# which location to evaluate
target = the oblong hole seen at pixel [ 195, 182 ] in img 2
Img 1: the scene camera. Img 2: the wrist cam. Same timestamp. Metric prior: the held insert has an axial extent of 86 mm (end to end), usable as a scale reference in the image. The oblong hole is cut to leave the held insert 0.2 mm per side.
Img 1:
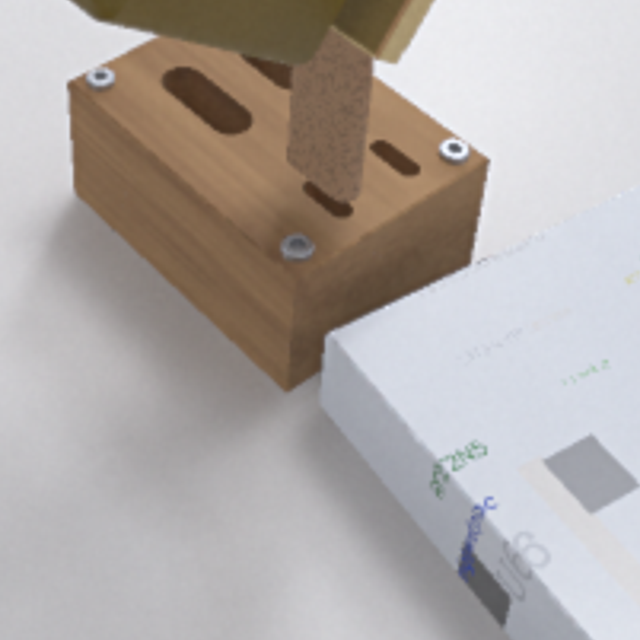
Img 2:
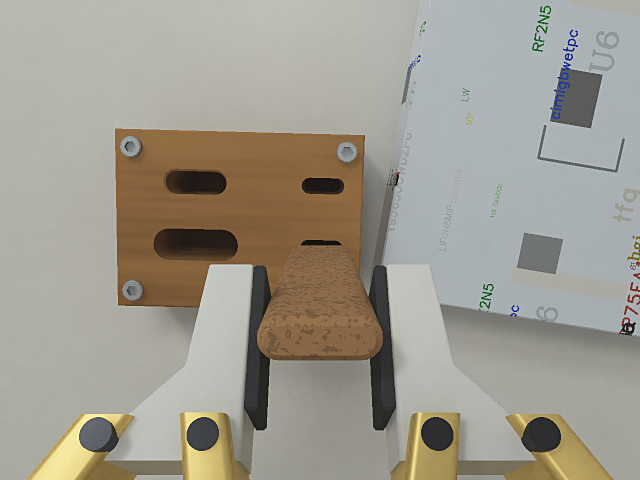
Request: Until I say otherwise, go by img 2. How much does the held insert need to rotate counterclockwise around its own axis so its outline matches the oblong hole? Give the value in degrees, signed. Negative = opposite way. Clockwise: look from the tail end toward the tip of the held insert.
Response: -1

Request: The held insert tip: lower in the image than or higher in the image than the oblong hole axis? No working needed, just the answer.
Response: Lower

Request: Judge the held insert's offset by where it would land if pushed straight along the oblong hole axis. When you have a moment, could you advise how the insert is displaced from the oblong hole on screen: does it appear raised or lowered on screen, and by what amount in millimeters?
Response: Lowered, 22.0 mm

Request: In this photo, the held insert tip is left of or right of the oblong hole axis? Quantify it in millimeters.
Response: Right, 38.7 mm
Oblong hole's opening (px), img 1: (272, 64)
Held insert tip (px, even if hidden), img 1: (322, 178)
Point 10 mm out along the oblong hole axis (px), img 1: (274, 30)
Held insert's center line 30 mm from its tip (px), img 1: (332, 67)
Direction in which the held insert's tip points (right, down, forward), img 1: [0.01, 0.74, 0.67]
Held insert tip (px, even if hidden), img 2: (320, 255)
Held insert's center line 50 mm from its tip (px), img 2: (320, 289)
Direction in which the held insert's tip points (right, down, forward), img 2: [0.00, -0.11, 0.99]
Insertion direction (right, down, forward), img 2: [0.00, -0.11, 0.99]
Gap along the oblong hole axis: 6.6 mm
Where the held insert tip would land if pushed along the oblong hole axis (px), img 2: (320, 252)
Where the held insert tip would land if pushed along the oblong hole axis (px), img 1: (320, 201)

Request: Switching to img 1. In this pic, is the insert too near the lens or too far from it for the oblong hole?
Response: Too near

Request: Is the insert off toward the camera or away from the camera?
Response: toward the camera
